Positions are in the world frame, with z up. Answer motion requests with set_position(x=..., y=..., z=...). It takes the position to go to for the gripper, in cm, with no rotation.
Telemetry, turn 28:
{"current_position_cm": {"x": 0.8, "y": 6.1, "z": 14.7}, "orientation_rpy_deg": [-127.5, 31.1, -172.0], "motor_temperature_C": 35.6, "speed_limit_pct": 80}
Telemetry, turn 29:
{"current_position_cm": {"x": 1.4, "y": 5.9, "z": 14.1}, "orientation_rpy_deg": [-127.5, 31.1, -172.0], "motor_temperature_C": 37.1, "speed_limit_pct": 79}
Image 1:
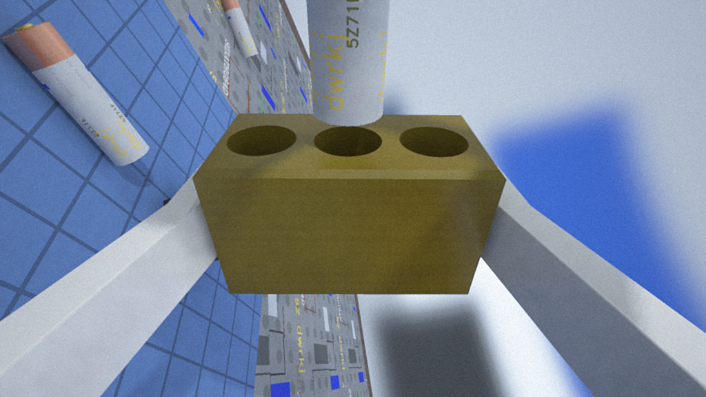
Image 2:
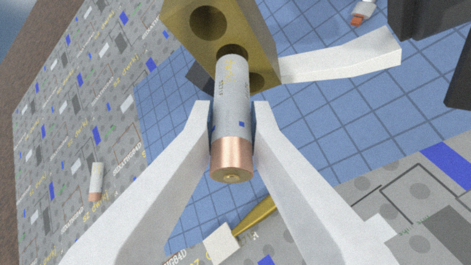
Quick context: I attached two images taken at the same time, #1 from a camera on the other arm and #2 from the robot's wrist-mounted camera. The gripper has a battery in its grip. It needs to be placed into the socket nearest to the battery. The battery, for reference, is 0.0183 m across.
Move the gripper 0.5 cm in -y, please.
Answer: set_position(x=1.4, y=5.4, z=14.1)
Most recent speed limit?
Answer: 79%
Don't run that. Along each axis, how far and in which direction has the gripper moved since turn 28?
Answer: {"x": 0.6, "y": -0.2, "z": -0.6}
